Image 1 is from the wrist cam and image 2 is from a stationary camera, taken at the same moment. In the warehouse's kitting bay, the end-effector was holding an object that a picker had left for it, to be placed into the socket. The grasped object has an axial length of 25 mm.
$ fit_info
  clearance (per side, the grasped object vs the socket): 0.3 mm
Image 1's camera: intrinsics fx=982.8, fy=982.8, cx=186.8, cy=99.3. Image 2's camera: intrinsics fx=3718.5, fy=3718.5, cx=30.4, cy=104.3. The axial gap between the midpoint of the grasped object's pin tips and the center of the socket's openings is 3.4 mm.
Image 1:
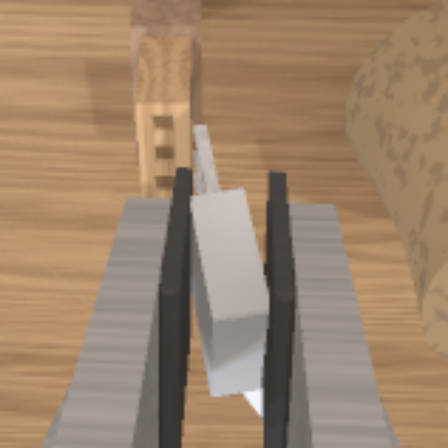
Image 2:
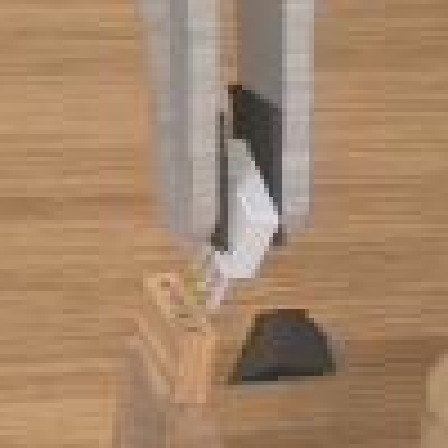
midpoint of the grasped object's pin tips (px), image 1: (199, 164)
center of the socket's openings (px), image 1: (165, 169)
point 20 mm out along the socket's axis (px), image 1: (161, 289)
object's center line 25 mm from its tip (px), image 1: (238, 354)
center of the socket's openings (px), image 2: (180, 305)
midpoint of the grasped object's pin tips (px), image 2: (198, 277)
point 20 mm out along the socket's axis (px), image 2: (194, 211)
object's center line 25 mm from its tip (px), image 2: (247, 179)
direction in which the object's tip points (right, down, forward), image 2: [-0.33, 0.73, 0.60]
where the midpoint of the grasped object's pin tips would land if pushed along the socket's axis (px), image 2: (196, 293)
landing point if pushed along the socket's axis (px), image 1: (199, 146)
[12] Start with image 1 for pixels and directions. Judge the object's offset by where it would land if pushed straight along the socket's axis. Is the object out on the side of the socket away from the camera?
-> No
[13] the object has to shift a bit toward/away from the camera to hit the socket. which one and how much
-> away, 4.0 mm
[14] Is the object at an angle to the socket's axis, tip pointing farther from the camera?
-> no
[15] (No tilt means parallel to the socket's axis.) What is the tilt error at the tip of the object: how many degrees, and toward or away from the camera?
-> 13.8° toward the camera
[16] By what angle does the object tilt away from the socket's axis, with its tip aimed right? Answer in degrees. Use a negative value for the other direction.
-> -9.9
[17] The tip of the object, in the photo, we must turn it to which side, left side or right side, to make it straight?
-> right
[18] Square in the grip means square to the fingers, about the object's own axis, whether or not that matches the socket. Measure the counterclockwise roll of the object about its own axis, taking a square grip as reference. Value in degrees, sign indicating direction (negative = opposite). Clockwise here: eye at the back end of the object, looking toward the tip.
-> -0.4
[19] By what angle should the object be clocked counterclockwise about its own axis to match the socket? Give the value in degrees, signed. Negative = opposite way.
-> -1.0
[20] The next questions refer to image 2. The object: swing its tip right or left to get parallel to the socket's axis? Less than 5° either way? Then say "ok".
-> right
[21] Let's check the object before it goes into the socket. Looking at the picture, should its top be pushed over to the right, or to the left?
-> Left
